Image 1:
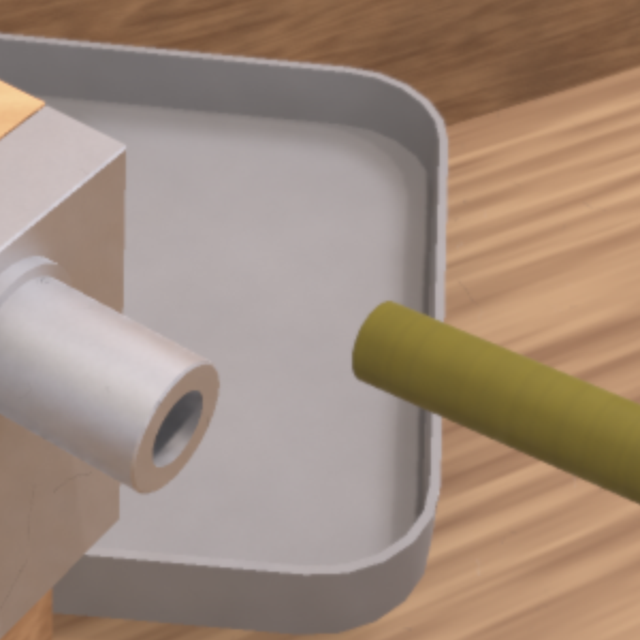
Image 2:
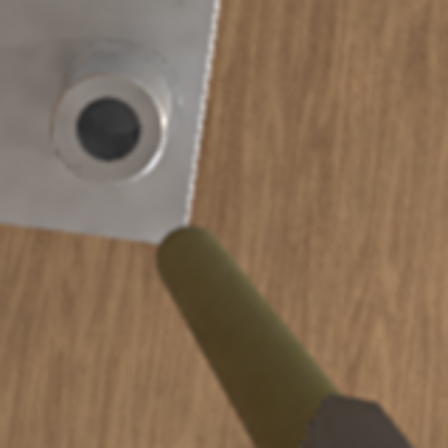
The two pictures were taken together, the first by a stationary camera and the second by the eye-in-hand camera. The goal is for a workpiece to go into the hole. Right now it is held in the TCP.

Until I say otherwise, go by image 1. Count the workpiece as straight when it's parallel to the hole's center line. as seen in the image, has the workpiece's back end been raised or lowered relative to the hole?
it's been raised.
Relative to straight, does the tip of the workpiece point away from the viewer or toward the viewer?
away
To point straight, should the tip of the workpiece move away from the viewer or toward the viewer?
toward
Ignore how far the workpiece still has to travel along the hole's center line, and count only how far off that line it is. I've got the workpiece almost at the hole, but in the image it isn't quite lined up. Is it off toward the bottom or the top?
top
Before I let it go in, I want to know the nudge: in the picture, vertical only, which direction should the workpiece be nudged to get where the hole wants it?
Down
